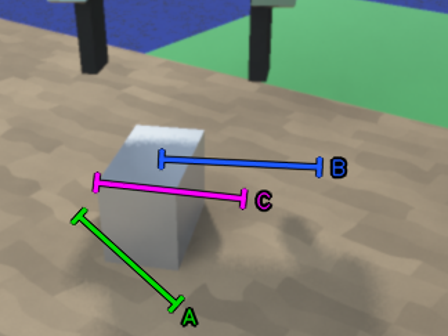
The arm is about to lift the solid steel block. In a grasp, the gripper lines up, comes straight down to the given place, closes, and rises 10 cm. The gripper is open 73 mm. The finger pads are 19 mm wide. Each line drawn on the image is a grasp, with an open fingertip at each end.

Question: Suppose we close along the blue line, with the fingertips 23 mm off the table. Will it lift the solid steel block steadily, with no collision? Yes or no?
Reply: No
